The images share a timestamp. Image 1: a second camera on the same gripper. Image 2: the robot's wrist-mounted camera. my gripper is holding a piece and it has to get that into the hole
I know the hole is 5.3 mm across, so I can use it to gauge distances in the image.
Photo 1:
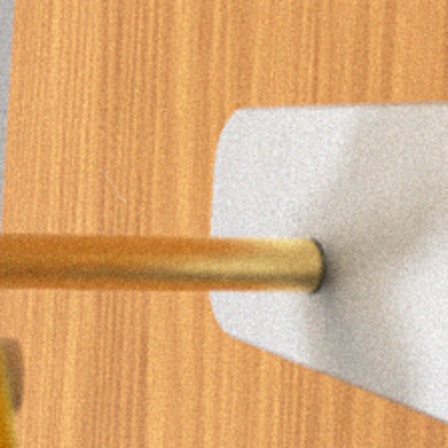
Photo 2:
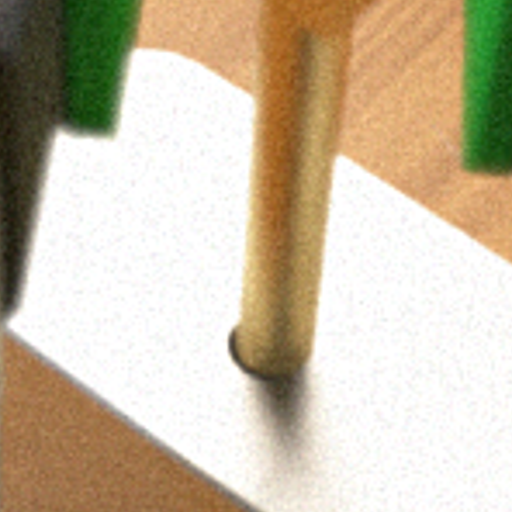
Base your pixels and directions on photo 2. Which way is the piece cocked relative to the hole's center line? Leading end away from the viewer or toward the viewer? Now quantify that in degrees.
3.2° away
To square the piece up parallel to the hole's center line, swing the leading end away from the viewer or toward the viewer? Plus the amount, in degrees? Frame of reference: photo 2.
3.2° toward
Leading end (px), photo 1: (312, 265)
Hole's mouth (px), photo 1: (312, 266)
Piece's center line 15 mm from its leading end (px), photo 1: (156, 263)
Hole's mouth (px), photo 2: (267, 344)
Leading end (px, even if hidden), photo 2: (275, 344)
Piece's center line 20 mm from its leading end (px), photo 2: (293, 146)
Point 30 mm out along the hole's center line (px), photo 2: (295, 5)
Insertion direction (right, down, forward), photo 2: [-0.08, 0.76, 0.65]
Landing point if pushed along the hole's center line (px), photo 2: (275, 347)
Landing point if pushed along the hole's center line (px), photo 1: (314, 265)
